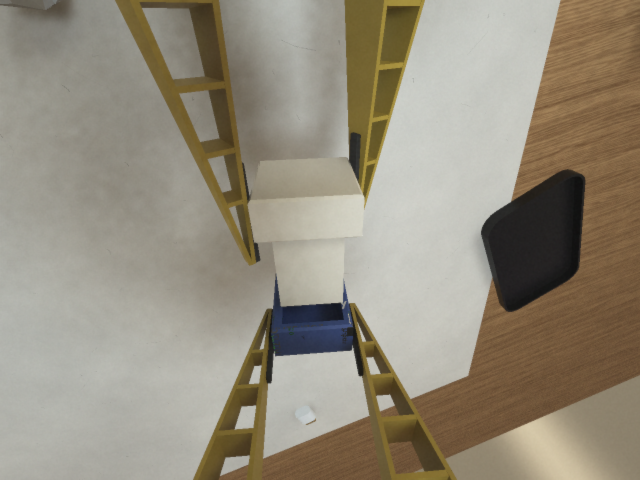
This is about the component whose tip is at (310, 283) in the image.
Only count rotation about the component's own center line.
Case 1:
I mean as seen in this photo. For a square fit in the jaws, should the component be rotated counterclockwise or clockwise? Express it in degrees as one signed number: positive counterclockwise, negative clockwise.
31
